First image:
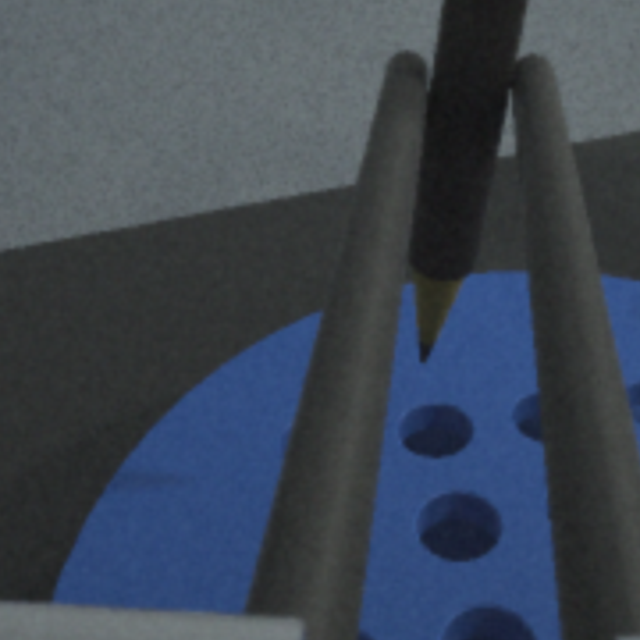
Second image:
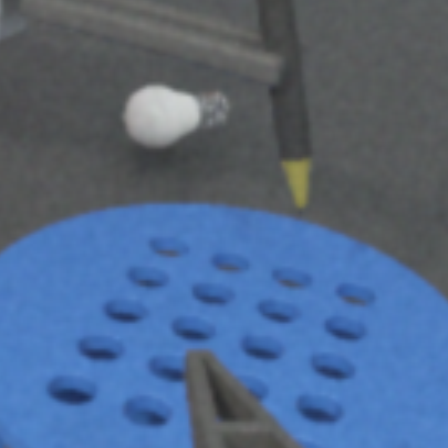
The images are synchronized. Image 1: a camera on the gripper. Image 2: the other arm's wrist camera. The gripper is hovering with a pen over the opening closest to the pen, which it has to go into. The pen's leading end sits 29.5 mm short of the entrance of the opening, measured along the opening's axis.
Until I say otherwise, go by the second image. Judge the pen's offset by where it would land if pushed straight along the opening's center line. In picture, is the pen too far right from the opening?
Yes

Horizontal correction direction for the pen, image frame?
left

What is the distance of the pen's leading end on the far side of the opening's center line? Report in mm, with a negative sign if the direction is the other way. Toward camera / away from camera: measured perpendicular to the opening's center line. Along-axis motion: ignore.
5

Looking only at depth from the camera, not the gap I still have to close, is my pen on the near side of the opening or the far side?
It's on the far side.

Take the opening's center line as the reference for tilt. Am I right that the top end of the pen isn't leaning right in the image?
Yes

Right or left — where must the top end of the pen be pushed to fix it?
It must be pushed to the right.
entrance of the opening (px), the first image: (457,523)
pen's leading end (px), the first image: (423,360)
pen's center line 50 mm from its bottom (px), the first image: (468,96)
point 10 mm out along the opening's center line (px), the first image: (458,471)
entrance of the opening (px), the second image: (278,309)
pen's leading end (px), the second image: (303,220)
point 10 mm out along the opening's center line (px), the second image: (284,282)
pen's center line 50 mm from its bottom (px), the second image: (283,65)
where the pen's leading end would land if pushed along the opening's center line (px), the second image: (287,301)
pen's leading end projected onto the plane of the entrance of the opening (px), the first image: (422,520)
